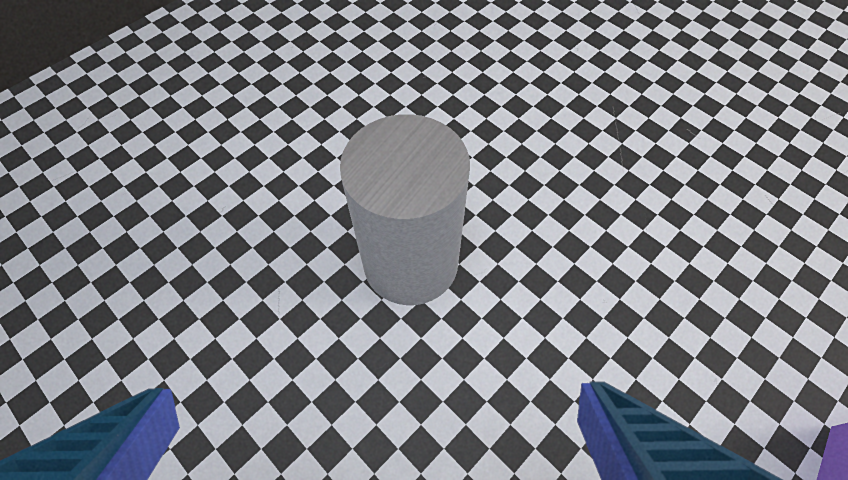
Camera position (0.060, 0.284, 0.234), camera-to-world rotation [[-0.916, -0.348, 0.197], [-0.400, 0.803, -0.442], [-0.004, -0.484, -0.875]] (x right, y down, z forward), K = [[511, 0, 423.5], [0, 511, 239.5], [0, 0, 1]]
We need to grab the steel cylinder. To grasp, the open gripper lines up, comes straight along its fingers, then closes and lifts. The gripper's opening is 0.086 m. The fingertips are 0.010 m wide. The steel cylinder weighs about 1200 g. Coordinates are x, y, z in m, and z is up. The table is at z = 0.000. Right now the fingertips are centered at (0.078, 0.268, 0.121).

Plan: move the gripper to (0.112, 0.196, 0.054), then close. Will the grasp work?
No
